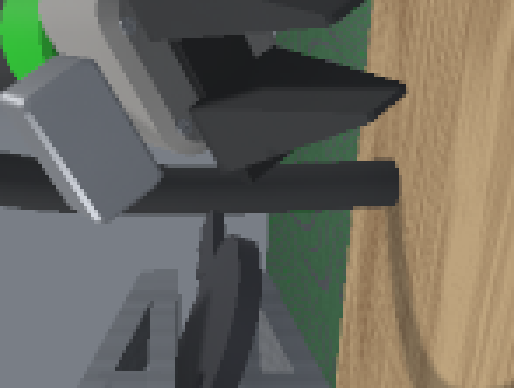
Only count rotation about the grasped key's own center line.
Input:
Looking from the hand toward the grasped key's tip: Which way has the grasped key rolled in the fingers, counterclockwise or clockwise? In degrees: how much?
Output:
clockwise, 20 degrees
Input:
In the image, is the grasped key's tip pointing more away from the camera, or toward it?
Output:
away
